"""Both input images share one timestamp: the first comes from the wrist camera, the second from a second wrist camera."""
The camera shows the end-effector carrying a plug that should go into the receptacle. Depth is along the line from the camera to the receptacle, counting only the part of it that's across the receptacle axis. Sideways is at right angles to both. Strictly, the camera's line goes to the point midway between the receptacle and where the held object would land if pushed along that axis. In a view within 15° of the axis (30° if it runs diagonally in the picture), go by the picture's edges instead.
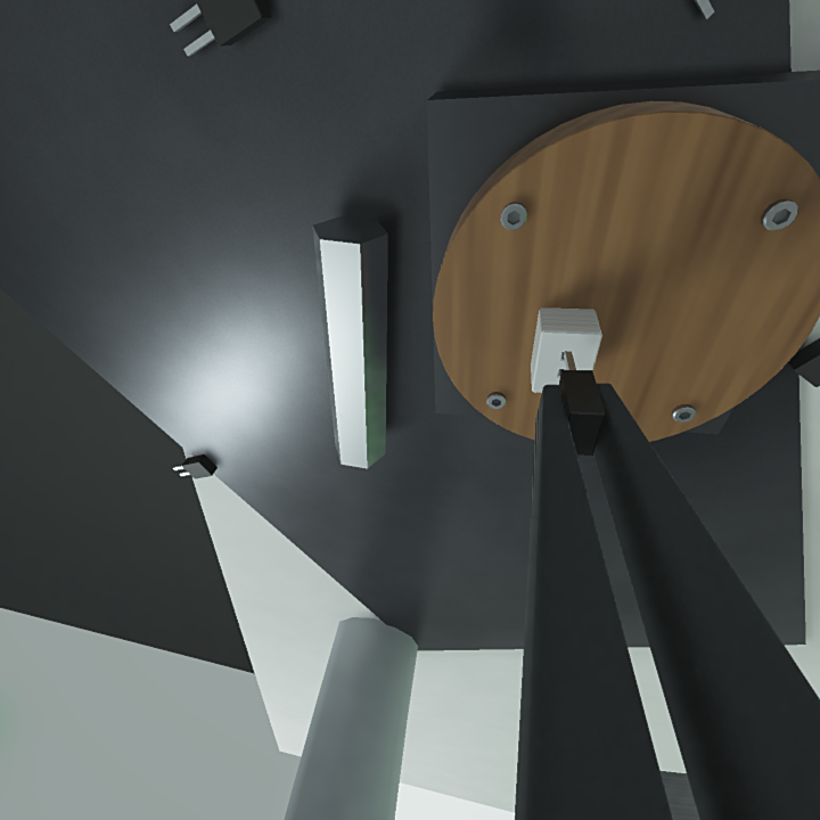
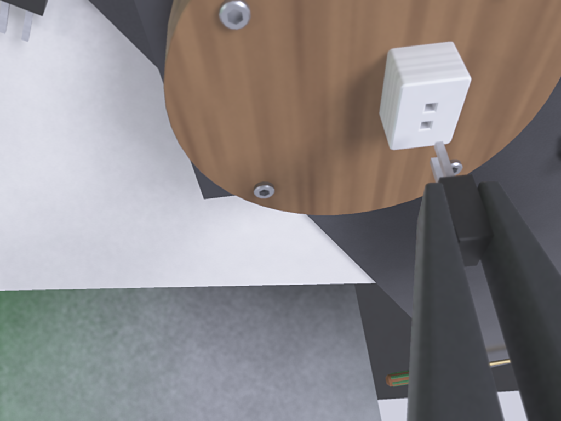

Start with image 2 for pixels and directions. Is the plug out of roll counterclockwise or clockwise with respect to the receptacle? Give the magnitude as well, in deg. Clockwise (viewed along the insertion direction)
Counterclockwise, 1.1 degrees

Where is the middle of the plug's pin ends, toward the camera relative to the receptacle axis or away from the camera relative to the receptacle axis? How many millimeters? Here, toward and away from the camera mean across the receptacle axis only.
Away, 4.6 mm

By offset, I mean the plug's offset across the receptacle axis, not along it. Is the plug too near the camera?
No

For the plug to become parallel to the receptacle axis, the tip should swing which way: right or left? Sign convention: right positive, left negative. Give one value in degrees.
-2.1

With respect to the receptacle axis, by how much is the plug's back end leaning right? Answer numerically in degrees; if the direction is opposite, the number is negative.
-2.1
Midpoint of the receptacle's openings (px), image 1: (564, 365)
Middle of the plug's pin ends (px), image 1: (566, 363)
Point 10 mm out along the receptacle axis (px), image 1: (568, 390)
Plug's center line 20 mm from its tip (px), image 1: (578, 420)
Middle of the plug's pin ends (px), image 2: (436, 152)
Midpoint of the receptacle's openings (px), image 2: (428, 117)
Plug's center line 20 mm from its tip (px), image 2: (462, 233)
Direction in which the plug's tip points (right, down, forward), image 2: [-0.06, -0.83, 0.56]
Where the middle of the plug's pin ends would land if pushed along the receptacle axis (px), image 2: (428, 132)
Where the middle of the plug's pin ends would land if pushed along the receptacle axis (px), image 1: (563, 349)
